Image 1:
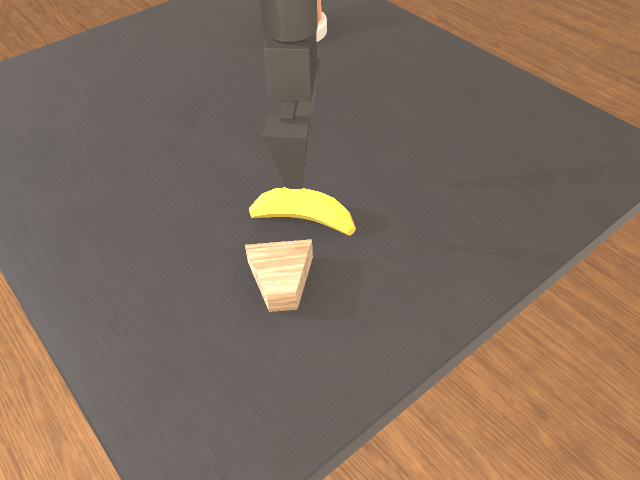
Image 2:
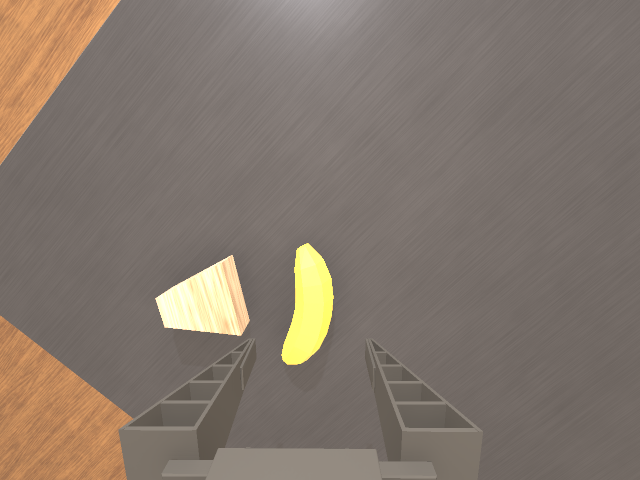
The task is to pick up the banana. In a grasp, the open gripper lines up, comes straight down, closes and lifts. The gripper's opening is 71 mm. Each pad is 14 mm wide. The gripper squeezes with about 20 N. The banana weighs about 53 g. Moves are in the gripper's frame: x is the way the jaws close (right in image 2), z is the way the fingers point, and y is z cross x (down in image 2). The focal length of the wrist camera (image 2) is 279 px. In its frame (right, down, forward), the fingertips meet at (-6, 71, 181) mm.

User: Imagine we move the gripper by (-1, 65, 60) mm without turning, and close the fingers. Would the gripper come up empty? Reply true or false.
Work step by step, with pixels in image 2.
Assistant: Open fingertips: (274, 376) and (353, 376)
Their height above the table: 12 mm
Way in: clear.
Between the pads: nothing. They close 5 mm to the side of it.
Answer: true

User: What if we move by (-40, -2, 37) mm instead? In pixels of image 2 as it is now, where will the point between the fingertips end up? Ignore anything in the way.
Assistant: (261, 319)

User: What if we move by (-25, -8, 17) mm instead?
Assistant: (276, 324)
